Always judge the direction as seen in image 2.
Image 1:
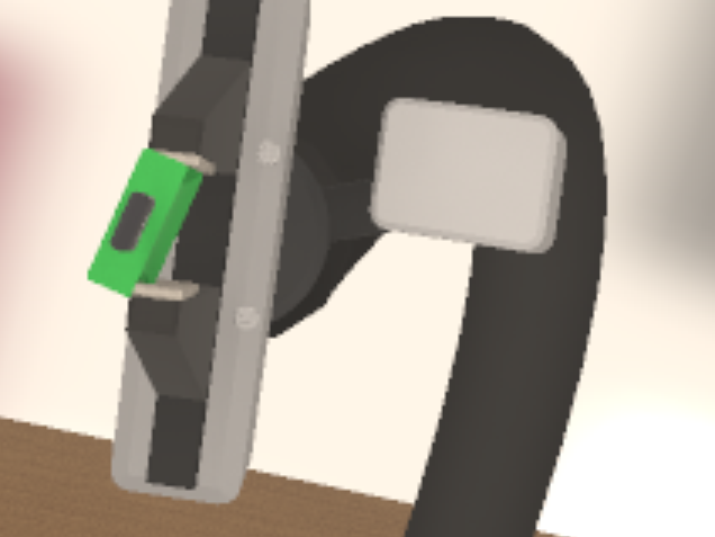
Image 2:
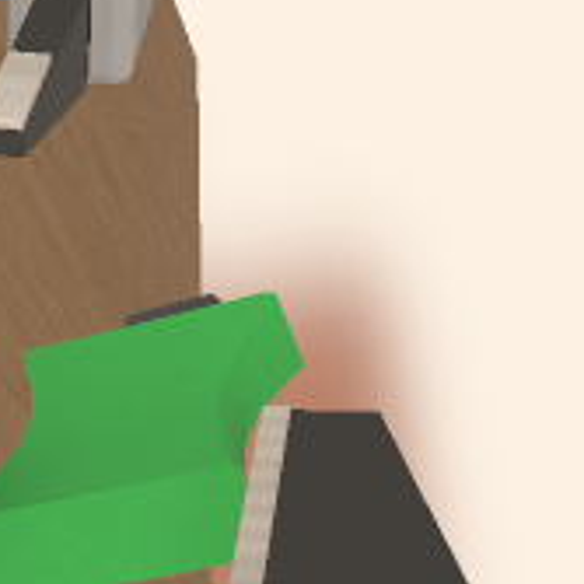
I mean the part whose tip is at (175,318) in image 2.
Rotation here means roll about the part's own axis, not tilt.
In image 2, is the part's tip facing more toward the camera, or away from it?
away
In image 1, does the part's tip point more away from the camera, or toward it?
toward
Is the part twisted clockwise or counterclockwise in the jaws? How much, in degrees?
counterclockwise, 17°
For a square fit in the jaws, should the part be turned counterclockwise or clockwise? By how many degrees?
clockwise, 17°
